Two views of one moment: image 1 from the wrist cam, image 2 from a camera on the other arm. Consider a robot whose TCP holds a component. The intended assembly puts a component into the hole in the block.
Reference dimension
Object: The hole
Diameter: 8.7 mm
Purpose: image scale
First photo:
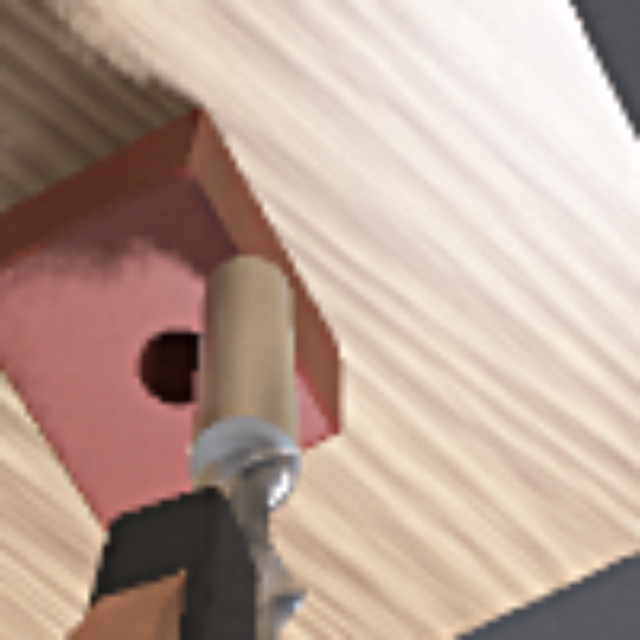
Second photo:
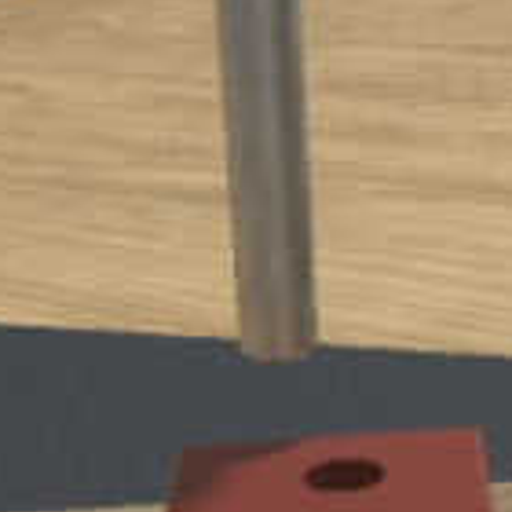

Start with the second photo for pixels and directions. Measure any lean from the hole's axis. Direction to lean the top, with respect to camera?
Toward the camera.
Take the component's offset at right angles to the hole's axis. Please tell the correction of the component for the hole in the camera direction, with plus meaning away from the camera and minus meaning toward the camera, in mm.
-12.3 mm
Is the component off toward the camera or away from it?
away
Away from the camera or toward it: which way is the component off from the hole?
away
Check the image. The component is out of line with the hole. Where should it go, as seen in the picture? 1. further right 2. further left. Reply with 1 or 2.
1
